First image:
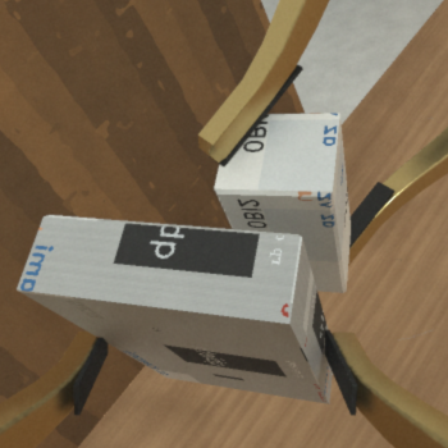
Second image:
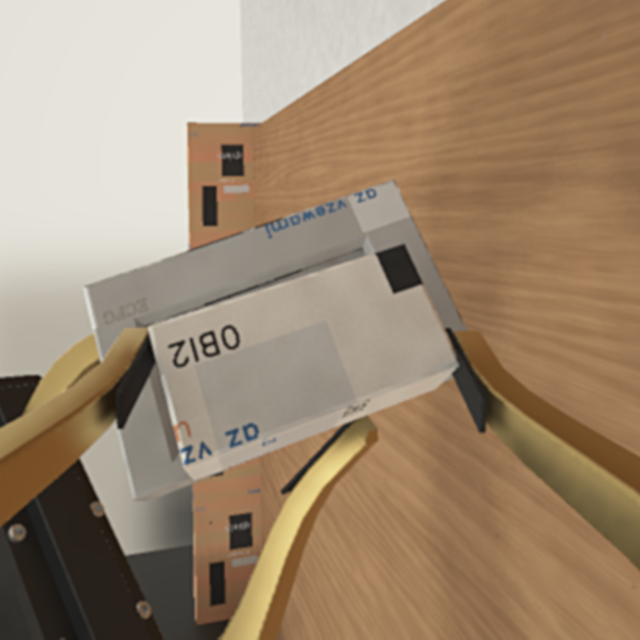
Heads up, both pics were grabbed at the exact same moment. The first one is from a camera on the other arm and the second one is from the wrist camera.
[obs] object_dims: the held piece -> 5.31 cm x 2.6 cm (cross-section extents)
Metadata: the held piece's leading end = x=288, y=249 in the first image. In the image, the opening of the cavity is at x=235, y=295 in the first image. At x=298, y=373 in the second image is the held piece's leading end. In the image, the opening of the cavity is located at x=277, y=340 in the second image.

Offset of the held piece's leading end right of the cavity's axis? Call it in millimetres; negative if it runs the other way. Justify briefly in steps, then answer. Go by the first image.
Leading end at x=288, y=249, cavity at x=235, y=295
Gap along the axis ≈ 13.8 mm
Pushed straight in, it lands at x=280, y=302
Its miss has a component of 45.5 px right
Scale that way ≈ 4.1 px/mm
Offset = 45.5 / 4.1 = 11.1 mm
Final answer: 11.1

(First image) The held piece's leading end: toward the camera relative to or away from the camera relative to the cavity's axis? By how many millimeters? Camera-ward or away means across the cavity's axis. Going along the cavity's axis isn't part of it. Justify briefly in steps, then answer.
The first image: leading end at x=288, y=249, cavity at x=235, y=295
The second image: leading end at x=298, y=373, cavity at x=277, y=340
Let g be the gap along the axis, d the offset away from the first image's camera, and s the offset to the right in the first image
s ≈ 11.1 mm
In the first image it looks 13.8 mm out along the axis: 0.96 g - 0.28 d + 0.01 s = 13.8
In the second image it looks 3.5 mm across the axis (right is positive): 0.9 d + 0.43 s = 3.5
Solving: g = 13.8 mm, d = -1.4 mm
Final answer: Toward, 1.4 mm

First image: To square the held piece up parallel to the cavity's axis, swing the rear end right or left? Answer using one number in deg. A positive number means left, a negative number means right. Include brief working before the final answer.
Leading end at x=288, y=249
20 mm back along its center line: x=297, y=184
If it were straight, that would be at x=298, y=181
The difference has a component of 1.0 px left
At about 3.72 px/mm, that's 1.0 / 3.72 = 0.3 mm
Its rear end leans asin(0.3 / 20) = 1° that way, so its leading end points right
Final answer: -1

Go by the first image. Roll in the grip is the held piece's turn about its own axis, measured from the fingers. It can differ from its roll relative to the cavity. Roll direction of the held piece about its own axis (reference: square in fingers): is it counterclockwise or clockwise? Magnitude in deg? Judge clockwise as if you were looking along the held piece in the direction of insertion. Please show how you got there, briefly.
Across its leading end, its midline runs from x=242, y=247 to x=336, y=252
Square in the fingers, that would run from x=248, y=255 to x=332, y=244
So it's rolled about 21° counterclockwise
Final answer: Counterclockwise, 21°

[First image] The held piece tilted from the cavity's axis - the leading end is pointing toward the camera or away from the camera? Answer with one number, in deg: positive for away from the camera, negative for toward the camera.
-4

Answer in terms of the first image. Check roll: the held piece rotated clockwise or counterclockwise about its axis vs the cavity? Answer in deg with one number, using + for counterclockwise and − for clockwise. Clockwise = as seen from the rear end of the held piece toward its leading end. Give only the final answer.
-1

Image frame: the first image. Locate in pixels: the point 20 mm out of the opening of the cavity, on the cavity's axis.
x=249, y=222

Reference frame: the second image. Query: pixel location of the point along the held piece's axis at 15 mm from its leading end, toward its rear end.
x=302, y=355

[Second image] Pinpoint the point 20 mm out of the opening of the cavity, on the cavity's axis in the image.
x=274, y=320

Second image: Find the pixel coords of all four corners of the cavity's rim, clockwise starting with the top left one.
x=143, y=323, x=363, y=244, x=413, y=358, x=178, y=451

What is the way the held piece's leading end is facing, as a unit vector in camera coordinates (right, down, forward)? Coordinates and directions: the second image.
[-0.06, 0.49, 0.87]

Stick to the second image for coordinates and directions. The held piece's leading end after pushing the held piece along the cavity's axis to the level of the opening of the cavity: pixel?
x=298, y=383
